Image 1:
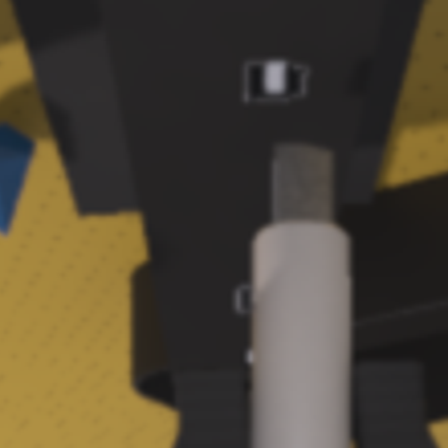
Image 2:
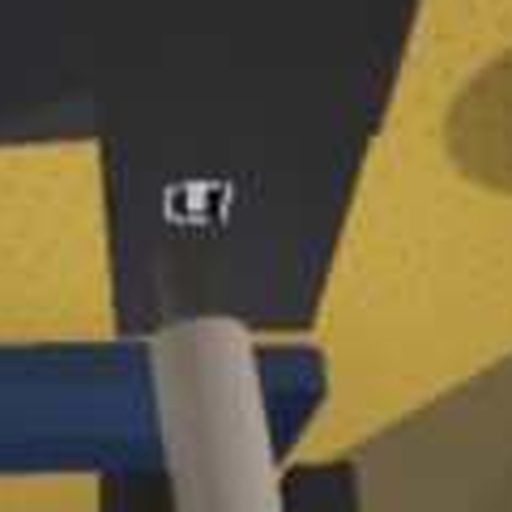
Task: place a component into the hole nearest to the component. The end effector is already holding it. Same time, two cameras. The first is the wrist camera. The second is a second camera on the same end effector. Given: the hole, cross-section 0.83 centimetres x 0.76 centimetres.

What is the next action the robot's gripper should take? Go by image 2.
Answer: Tilt the component's rear end 5° to the left, pivoting on its leading end. Shift the component 2.5 mm to the right and 3.0 mm further from the camera. Then slide it straight in.
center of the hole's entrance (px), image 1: (275, 82)
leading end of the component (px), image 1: (301, 159)
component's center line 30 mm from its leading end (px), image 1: (300, 374)
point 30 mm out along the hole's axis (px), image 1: (294, 279)
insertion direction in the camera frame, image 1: [-0.04, -0.96, 0.29]
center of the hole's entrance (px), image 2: (196, 202)
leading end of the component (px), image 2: (183, 259)
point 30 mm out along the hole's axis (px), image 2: (214, 403)
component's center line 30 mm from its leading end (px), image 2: (221, 475)
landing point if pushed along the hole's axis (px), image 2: (177, 191)
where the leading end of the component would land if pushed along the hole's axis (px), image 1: (294, 93)
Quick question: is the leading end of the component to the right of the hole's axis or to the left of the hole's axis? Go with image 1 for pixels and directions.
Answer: right
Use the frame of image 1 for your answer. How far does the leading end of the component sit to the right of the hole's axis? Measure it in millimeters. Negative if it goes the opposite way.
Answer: 2.3
